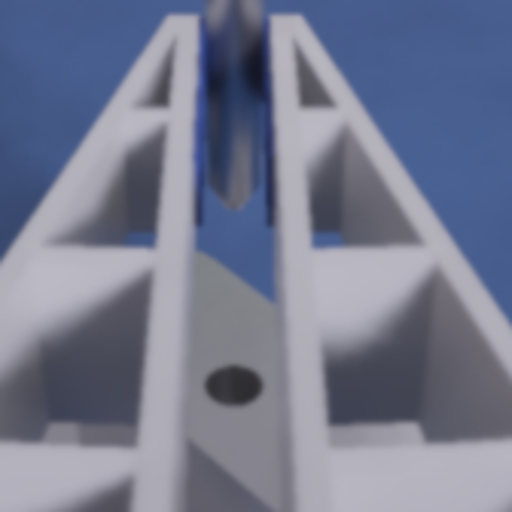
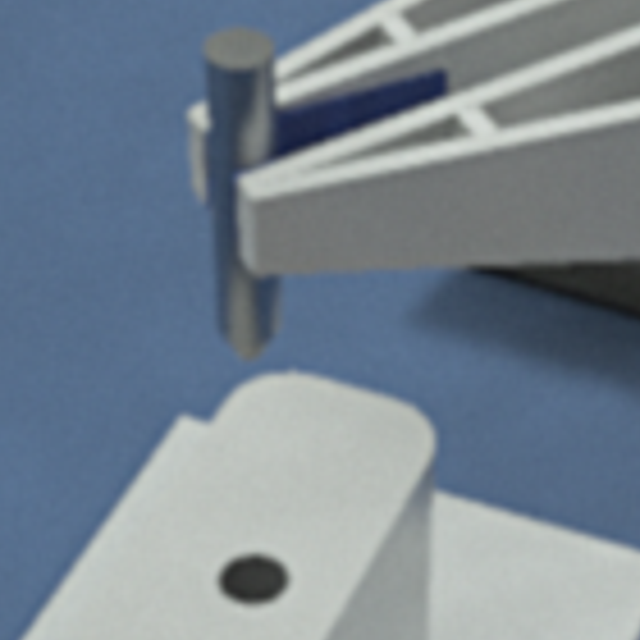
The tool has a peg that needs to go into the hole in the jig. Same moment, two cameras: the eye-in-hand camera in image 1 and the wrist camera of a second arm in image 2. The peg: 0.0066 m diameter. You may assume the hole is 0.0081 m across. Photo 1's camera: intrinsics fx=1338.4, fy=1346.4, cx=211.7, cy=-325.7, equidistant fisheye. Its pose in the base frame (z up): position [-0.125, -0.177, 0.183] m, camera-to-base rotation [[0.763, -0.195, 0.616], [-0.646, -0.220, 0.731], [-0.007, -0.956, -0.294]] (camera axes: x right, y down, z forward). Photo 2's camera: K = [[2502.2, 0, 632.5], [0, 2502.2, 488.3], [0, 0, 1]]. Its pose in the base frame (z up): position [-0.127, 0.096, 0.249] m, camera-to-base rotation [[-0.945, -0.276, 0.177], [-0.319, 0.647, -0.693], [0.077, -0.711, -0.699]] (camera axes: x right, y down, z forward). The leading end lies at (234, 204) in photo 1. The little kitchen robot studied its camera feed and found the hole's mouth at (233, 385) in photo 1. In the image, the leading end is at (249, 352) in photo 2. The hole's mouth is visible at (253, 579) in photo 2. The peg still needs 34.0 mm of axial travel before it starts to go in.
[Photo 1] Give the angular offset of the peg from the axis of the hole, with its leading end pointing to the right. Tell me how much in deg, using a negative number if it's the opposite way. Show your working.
Leading end at (234, 204)
20 mm back along its center line: (234, 71)
If it were straight, that would be at (234, 70)
The difference has a component of 0.1 px to the right
At about 8.71 px/mm, that's 0.1 / 8.71 = 0.0 mm
Its top leans asin(0.0 / 20) = 0° that way
Answer: 0

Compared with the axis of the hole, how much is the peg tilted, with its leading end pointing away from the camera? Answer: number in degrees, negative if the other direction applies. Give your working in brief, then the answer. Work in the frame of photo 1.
Leading end at (234, 204)
20 mm back along its center line: (234, 71)
If it were straight, that would be at (234, 70)
The difference has a component of 0.6 px nearer to the camera
At about 4.82 px/mm, that's 0.6 / 4.82 = 0.1 mm
Its top leans asin(0.1 / 20) = 0° that way
Answer: 0

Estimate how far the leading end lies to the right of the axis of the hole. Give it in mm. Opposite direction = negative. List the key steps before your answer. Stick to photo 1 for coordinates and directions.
Leading end at (234, 204), hole at (233, 385)
Gap along the axis ≈ 34.0 mm
Pushed straight in, it lands at (233, 388)
Its miss has a component of 0.3 px to the left
Scale that way ≈ 7.32 px/mm
Offset = 0.3 / 7.32 = 0.0 mm
Answer: 0.0

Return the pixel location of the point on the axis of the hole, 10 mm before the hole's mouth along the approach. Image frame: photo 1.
(234, 336)

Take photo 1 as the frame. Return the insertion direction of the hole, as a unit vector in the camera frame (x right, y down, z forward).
[0.01, 0.96, 0.29]

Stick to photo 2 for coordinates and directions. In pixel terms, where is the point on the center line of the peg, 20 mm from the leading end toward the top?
(244, 198)

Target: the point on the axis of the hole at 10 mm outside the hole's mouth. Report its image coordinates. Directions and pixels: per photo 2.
(251, 517)

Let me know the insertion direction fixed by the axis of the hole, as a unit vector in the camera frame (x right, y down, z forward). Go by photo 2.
[-0.08, 0.71, 0.70]

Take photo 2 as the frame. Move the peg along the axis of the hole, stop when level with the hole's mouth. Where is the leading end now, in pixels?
(258, 578)
